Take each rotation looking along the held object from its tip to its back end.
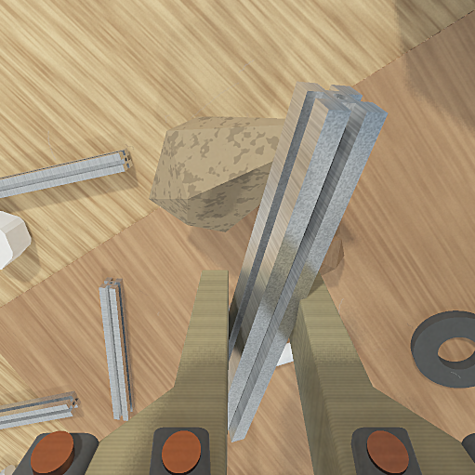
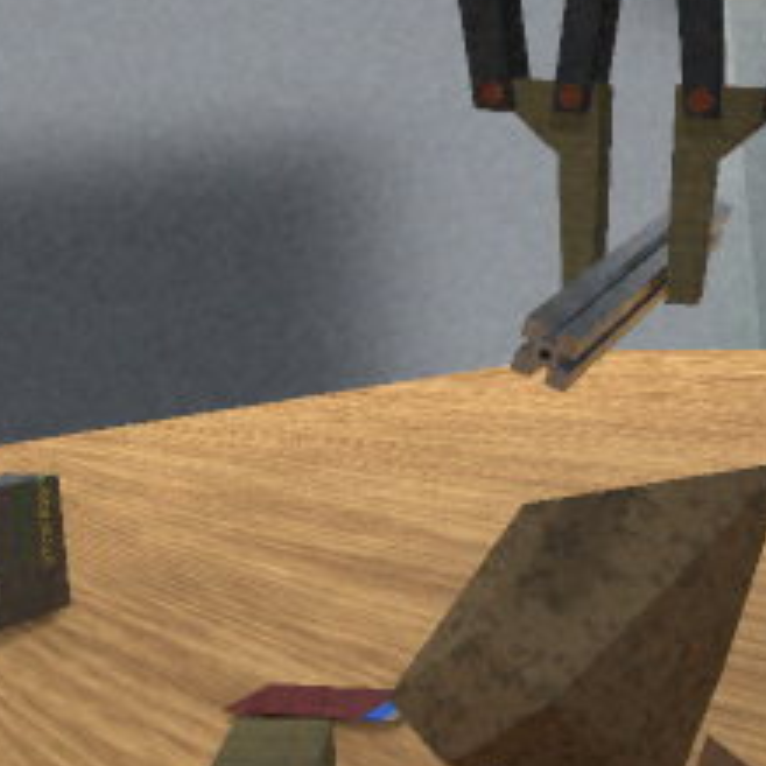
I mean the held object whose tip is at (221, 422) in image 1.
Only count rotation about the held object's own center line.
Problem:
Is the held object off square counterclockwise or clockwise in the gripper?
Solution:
clockwise
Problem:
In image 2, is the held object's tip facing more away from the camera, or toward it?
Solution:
toward
